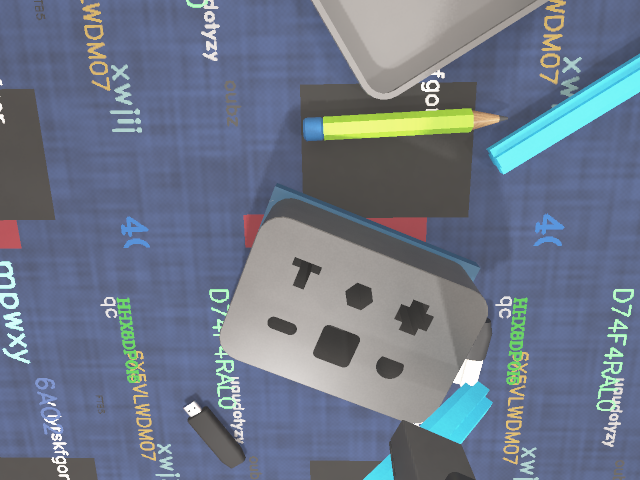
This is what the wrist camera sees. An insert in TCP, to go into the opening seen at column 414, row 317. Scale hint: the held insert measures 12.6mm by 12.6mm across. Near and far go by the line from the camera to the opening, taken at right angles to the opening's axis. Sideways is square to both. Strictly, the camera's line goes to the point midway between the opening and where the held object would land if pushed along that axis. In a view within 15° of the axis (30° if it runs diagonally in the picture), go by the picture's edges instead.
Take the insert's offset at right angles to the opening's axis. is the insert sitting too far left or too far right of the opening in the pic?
too far right
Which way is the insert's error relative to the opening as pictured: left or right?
Right
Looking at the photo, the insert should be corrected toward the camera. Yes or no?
Yes
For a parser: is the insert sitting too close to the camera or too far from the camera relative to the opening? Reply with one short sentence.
It is too far from the camera.
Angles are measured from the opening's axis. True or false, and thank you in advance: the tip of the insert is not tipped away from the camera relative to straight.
False
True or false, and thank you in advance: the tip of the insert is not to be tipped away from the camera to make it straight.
True
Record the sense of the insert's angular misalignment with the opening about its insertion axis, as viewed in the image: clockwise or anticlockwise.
clockwise
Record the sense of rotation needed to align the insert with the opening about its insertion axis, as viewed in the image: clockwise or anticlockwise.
anticlockwise
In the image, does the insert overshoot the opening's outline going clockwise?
Yes.
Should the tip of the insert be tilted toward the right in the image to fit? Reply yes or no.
no
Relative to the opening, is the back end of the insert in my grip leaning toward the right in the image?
No
